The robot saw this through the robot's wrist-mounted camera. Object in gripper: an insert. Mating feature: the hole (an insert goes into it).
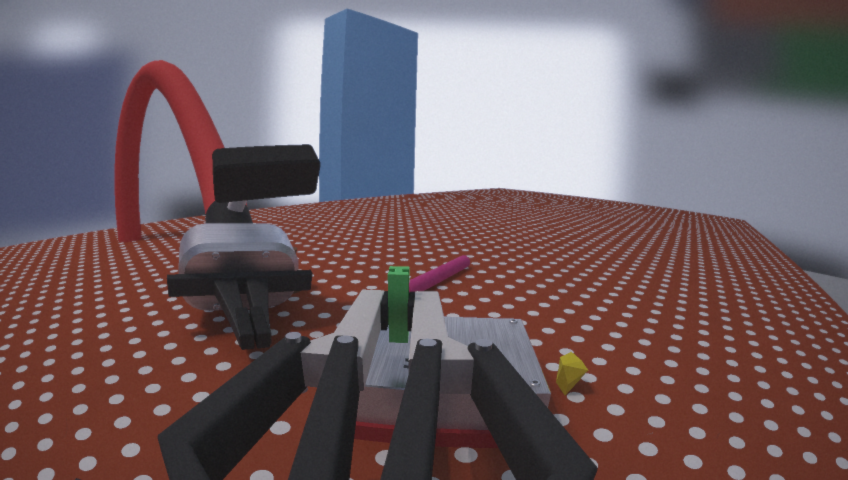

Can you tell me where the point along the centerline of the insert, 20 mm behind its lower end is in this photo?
(398,294)
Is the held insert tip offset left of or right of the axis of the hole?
Left
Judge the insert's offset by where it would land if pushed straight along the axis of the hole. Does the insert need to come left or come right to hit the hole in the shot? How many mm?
Right, 6 mm
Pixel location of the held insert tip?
(399,337)
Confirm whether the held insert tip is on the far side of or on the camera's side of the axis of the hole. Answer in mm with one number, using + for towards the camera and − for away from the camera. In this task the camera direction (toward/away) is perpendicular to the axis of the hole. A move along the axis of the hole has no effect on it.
-1
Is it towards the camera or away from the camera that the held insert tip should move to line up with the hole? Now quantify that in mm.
1 mm towards
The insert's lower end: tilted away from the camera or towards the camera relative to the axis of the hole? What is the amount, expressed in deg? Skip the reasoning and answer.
7° away
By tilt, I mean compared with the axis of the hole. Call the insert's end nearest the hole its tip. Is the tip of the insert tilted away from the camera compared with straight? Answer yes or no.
yes
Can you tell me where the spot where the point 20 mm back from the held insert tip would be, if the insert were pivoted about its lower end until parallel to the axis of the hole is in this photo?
(399,292)
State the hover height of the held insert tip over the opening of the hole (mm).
12
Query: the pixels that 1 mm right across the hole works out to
2.4
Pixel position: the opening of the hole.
(413,363)
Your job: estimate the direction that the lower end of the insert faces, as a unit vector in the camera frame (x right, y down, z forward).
[-0.02, 0.95, 0.32]
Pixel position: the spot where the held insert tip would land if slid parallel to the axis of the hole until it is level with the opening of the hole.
(399,362)
